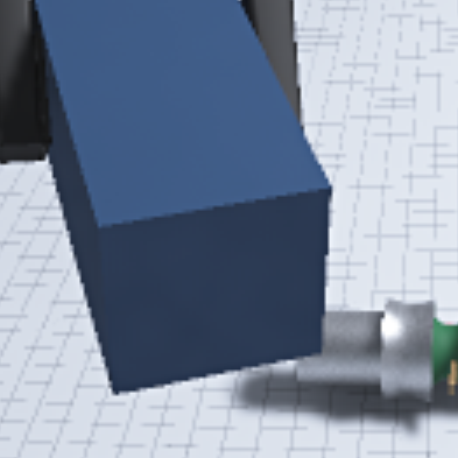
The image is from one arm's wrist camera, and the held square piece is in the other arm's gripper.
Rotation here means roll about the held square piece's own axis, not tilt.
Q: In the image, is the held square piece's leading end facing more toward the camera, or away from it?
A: toward
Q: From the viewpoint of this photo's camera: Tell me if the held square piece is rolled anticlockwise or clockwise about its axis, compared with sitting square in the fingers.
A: anticlockwise
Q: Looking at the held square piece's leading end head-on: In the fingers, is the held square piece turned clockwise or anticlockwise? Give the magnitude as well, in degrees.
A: anticlockwise, 8.1°
